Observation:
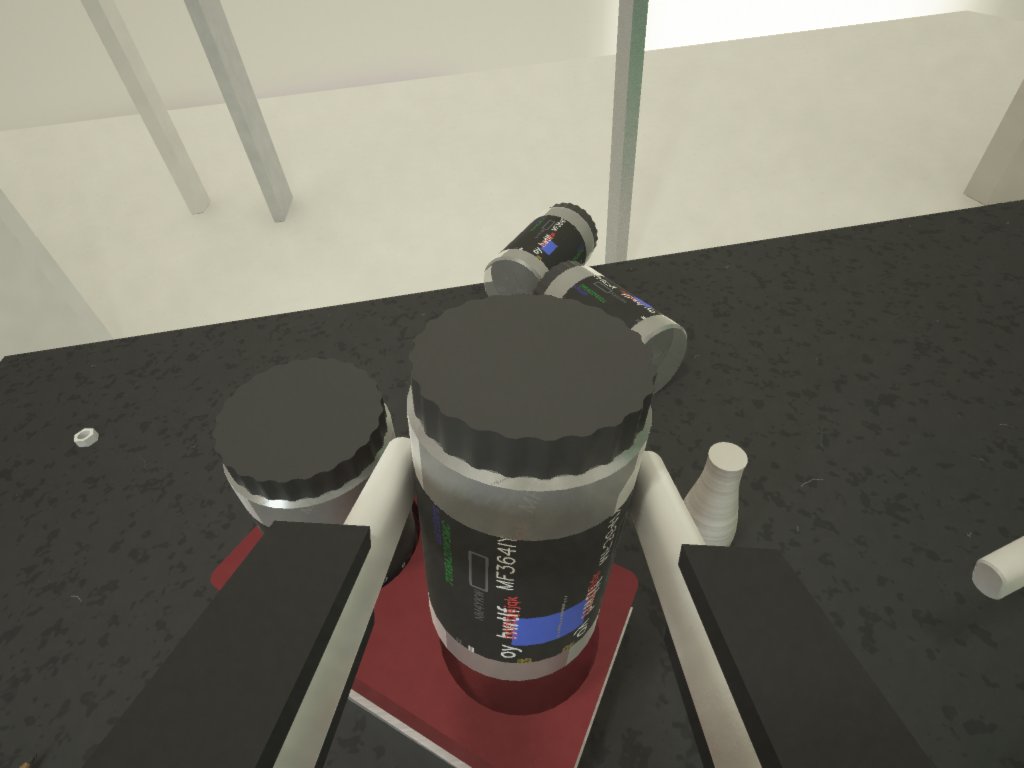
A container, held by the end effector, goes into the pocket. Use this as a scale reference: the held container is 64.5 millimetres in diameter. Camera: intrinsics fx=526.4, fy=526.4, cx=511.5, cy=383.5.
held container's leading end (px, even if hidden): (514, 593)
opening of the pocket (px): (519, 623)
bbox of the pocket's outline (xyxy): [439, 548, 598, 715]
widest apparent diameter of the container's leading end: 158 px
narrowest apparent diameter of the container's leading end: 148 px
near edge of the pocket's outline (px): (512, 715)
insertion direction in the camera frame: [-0.02, 0.69, 0.72]
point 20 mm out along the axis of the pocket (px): (520, 606)
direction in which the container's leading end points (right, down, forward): [-0.04, 0.78, 0.63]
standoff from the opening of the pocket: 42.1 mm
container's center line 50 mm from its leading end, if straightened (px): (518, 530)
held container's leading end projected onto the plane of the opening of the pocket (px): (511, 632)
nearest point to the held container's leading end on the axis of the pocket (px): (522, 584)
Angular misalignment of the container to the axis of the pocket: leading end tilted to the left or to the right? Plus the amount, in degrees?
0°
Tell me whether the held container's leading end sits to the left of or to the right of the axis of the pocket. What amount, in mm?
left, 3.0 mm
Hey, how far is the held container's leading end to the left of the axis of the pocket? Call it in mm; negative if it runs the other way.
3.0
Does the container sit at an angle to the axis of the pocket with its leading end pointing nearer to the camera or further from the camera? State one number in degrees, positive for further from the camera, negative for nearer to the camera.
-8
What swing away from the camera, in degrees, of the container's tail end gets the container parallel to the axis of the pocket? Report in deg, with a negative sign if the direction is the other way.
-8
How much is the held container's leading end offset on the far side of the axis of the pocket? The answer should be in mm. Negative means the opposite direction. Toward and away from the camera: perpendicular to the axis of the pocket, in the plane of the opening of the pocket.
-4.0
